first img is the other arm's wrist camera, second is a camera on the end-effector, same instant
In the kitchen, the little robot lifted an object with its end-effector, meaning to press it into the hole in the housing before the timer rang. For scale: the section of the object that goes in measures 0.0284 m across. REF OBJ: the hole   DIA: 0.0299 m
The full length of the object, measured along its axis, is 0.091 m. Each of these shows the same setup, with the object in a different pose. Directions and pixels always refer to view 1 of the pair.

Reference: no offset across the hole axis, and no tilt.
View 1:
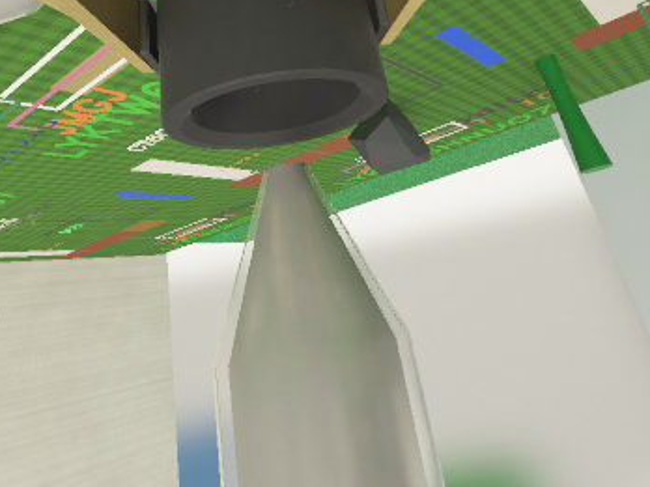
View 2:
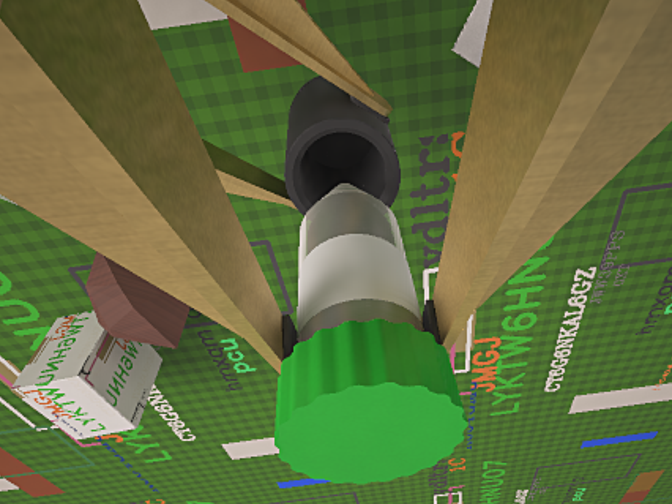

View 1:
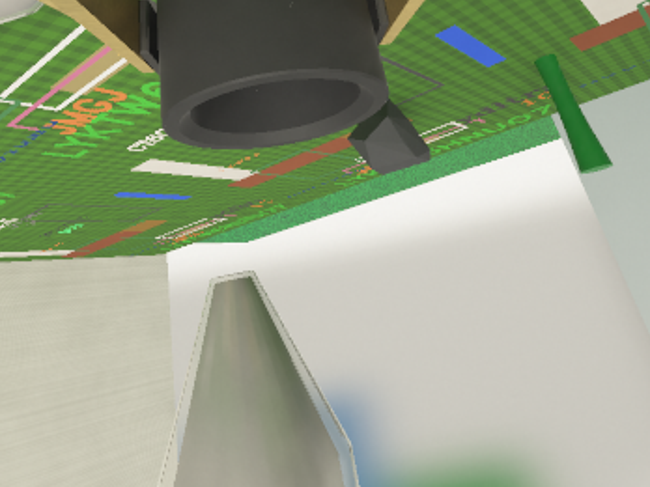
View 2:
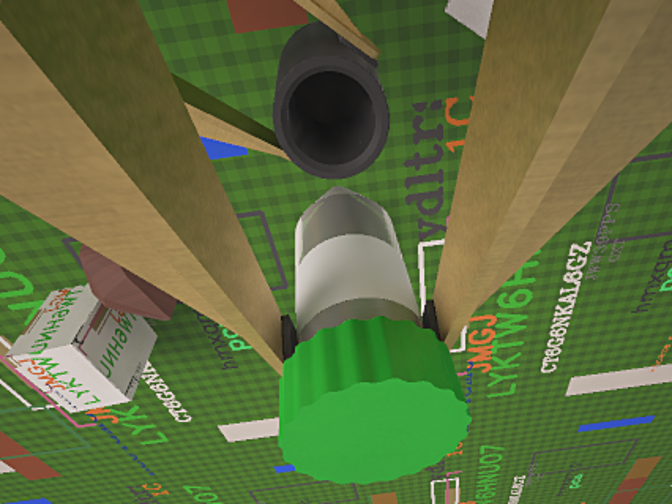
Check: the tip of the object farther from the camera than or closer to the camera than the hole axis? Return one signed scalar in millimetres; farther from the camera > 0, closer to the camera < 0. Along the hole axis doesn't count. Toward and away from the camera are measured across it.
8
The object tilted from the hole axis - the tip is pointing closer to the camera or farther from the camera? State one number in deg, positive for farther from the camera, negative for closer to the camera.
-1
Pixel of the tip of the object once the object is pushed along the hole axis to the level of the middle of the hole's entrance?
(219, 139)
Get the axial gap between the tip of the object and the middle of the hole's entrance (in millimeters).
23 mm

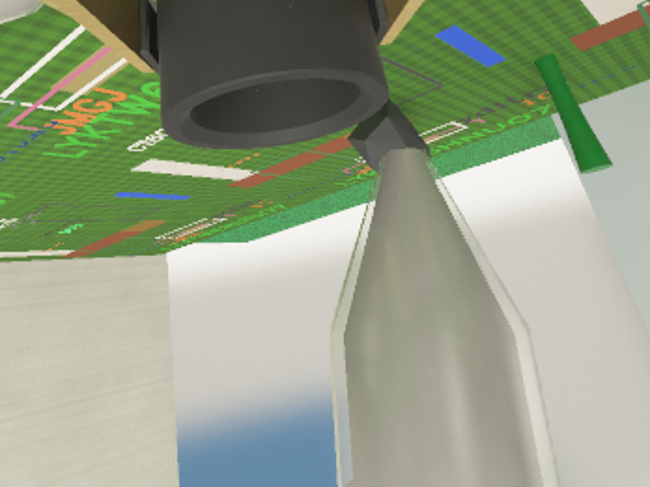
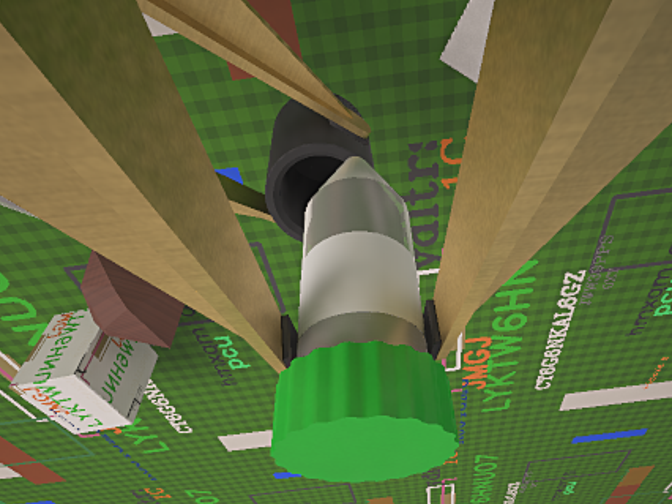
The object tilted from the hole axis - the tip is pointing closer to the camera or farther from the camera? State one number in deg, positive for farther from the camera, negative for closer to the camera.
-1
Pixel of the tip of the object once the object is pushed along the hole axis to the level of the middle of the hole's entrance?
(390, 100)
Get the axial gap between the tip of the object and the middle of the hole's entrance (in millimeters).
9 mm

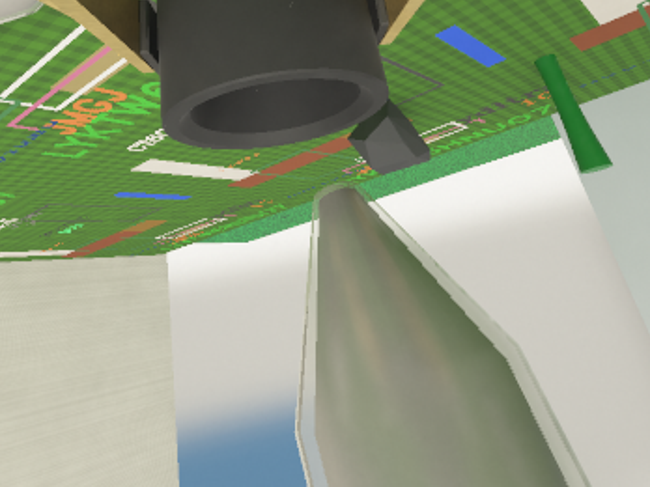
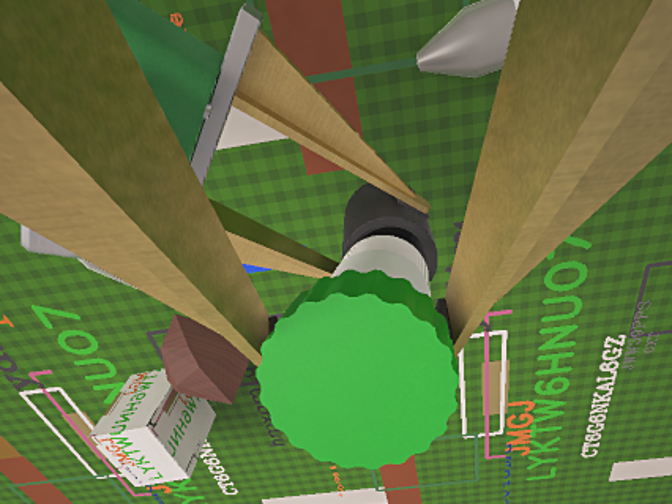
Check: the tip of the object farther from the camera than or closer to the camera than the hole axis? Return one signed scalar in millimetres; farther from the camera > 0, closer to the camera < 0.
-6
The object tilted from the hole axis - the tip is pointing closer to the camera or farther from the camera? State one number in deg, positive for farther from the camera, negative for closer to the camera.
13
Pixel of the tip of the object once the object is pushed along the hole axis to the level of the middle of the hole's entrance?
(318, 100)
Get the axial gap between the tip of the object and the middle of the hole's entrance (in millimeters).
15 mm

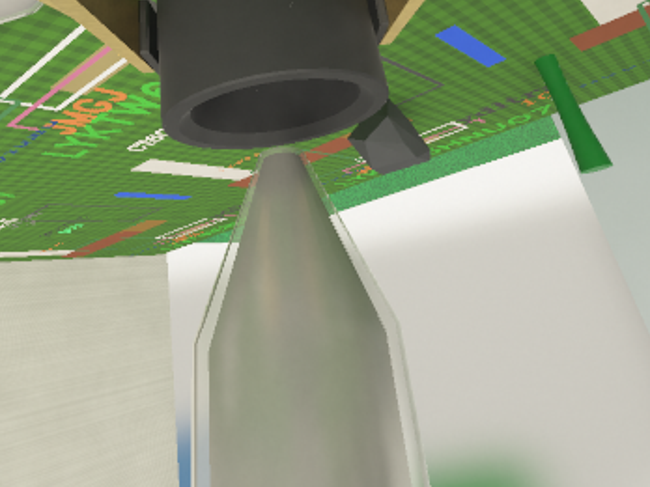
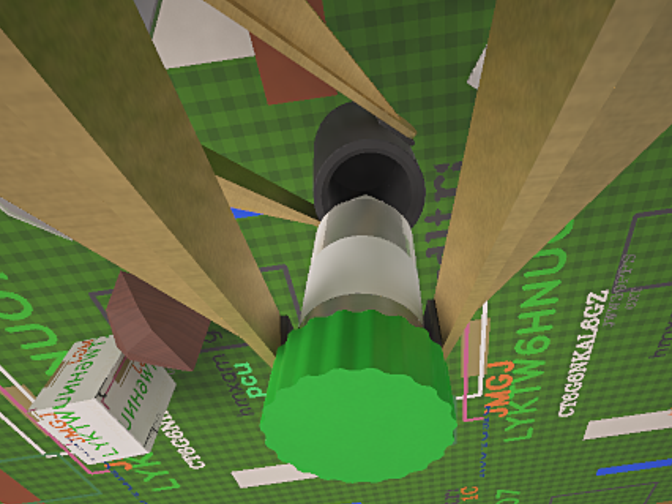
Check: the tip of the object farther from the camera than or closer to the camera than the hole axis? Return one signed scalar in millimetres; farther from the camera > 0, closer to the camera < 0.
-2
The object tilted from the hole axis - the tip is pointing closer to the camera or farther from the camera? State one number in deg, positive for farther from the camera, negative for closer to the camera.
5
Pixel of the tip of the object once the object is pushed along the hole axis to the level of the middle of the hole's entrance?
(275, 113)
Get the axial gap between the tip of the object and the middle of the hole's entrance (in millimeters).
7 mm

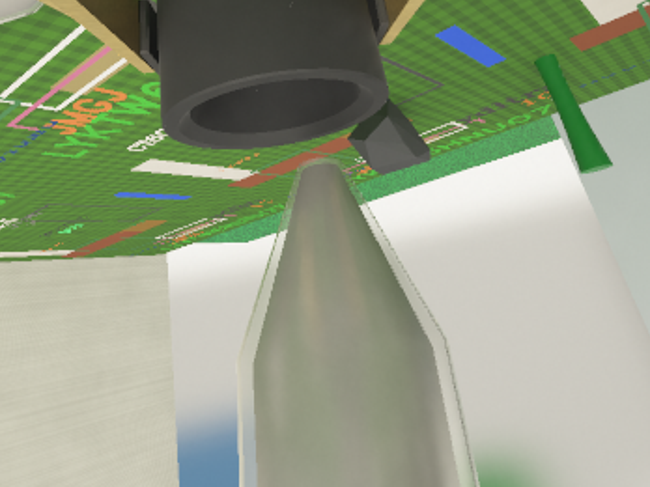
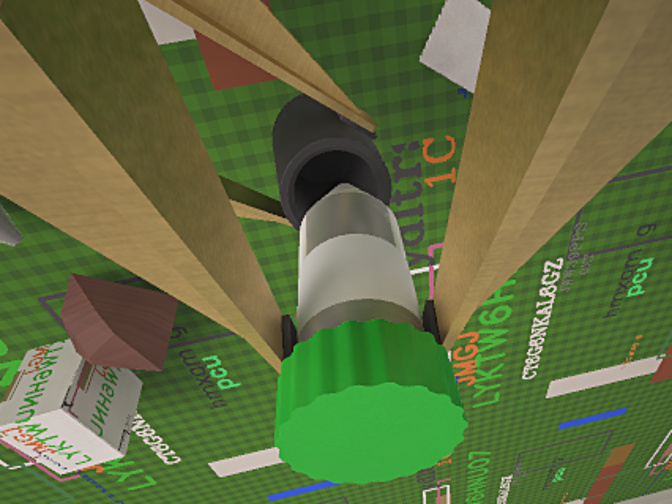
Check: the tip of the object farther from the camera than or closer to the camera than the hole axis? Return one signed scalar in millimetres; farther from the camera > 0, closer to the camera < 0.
-2
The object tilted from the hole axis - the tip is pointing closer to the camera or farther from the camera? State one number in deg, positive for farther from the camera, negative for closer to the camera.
6
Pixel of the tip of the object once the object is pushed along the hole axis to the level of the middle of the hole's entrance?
(310, 108)
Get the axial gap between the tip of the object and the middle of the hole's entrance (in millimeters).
10 mm
